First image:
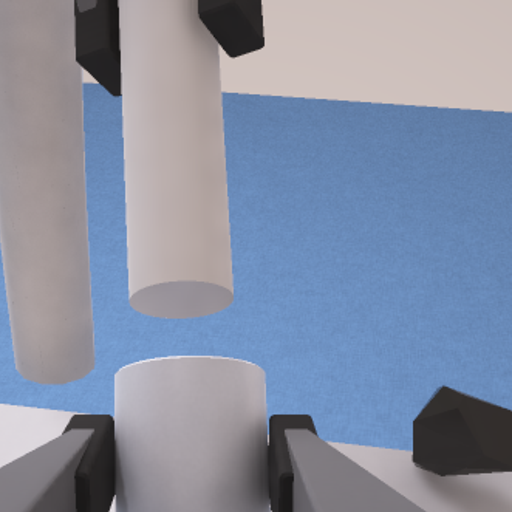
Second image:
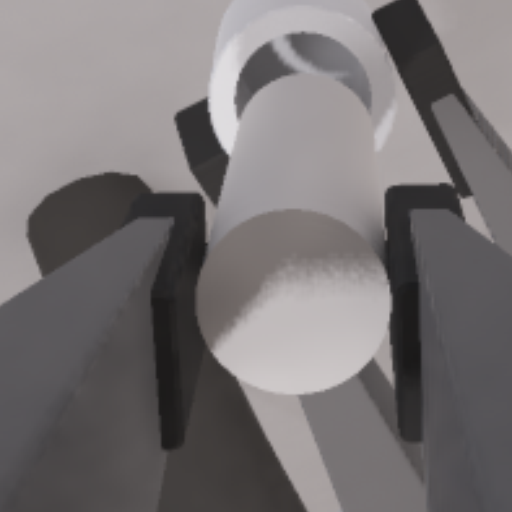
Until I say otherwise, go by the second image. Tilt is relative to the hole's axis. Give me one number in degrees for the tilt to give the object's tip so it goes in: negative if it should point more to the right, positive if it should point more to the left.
+2°
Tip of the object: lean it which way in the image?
Left
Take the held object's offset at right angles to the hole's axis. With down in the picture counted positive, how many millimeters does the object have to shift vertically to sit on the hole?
-2.6 mm
